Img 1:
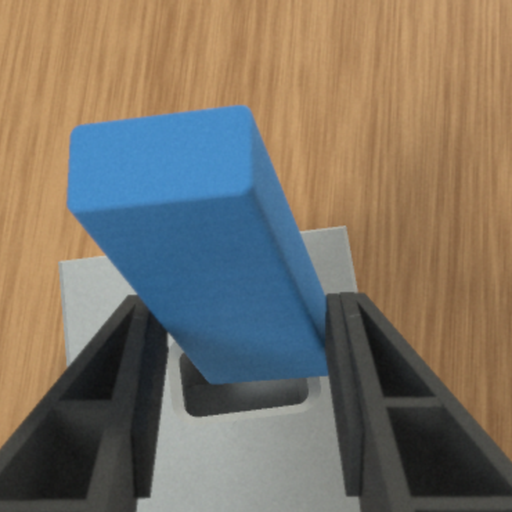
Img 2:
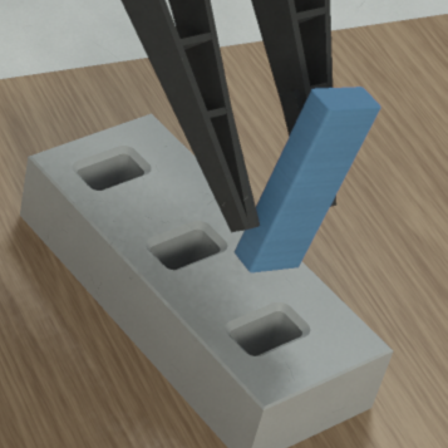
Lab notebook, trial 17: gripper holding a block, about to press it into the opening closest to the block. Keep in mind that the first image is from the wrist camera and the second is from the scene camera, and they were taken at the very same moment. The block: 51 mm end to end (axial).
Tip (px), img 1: (270, 347)
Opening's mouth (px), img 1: (243, 373)
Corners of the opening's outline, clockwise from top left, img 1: (176, 346), (300, 331), (311, 399), (185, 415)
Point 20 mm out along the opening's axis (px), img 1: (242, 325)
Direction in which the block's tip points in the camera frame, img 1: [0.22, 0.33, 0.92]
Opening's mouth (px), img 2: (267, 328)
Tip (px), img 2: (266, 259)
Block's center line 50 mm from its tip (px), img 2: (344, 102)
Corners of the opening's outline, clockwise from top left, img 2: (228, 327), (281, 304), (307, 330), (253, 353)
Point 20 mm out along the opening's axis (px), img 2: (283, 275)
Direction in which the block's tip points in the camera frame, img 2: [-0.27, 0.73, 0.63]
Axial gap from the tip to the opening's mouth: 23 mm
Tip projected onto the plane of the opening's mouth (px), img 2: (248, 321)
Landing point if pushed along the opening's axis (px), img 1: (267, 400)
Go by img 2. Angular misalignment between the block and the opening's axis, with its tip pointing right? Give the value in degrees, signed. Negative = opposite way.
-9
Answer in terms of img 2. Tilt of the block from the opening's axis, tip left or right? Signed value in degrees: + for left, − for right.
9
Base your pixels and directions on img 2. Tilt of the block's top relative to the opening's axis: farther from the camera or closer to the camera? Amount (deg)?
Farther, 8 degrees
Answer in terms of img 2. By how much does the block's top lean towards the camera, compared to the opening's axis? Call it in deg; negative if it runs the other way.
-8
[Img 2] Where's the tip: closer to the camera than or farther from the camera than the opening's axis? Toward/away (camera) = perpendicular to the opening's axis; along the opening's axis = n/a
Farther
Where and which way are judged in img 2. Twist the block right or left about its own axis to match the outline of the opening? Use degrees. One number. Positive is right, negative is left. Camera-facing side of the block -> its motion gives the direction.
7
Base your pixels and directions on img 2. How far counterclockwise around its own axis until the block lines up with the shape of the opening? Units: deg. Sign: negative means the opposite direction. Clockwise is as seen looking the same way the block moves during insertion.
7
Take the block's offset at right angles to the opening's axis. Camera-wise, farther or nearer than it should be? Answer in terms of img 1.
Nearer
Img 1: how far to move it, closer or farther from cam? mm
farther, 4 mm
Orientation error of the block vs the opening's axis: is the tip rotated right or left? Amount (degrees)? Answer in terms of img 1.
Right, 12 degrees
